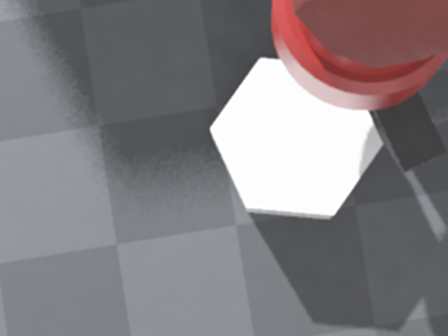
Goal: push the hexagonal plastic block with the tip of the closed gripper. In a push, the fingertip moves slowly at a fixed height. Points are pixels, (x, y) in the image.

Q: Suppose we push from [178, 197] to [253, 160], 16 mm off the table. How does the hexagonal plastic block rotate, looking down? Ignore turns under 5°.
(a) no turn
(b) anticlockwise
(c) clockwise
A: a
